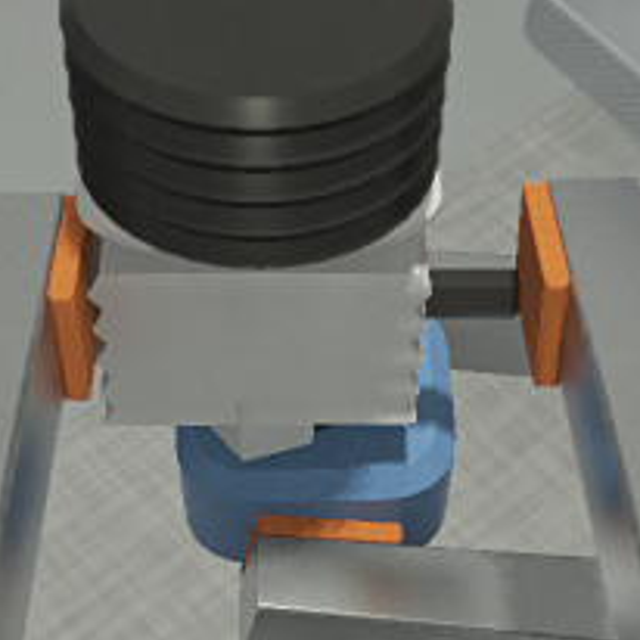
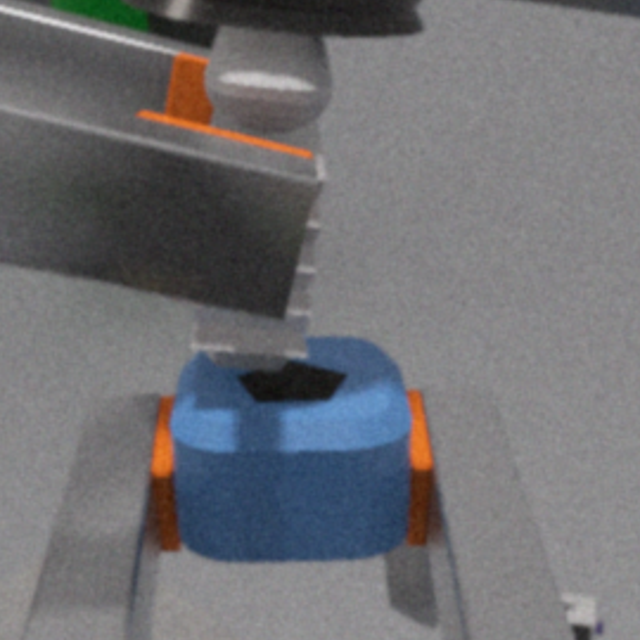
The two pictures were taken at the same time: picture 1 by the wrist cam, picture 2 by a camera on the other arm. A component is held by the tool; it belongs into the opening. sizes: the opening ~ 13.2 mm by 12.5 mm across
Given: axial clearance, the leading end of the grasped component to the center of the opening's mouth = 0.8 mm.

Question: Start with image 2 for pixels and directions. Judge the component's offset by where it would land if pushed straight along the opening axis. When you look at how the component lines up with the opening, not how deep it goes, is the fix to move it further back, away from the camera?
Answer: No
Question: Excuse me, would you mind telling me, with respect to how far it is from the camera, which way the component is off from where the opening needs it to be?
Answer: Too far from the camera
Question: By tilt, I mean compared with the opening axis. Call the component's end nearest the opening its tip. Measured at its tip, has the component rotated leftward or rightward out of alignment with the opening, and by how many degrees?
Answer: Leftward, 6°
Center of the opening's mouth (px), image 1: (333, 379)
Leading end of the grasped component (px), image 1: (261, 417)
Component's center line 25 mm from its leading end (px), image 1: (259, 246)
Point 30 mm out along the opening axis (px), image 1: (337, 194)
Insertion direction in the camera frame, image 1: [-0.02, 0.58, 0.81]
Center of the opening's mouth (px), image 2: (292, 382)
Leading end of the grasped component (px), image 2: (248, 352)
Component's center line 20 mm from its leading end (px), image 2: (261, 183)
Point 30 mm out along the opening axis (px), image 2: (285, 105)
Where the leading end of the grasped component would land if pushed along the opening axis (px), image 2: (248, 358)
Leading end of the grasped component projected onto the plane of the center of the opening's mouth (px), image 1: (261, 420)
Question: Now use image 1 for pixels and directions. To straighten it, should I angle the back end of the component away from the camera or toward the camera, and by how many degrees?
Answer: Toward the camera, 6 degrees
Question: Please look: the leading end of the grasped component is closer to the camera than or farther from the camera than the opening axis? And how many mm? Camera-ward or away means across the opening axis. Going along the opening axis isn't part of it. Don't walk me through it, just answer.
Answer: 5 mm closer
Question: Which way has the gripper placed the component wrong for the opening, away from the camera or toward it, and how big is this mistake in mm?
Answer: Toward the camera, 5 mm.
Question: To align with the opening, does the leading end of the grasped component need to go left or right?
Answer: Right
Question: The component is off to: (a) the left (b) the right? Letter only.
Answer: a
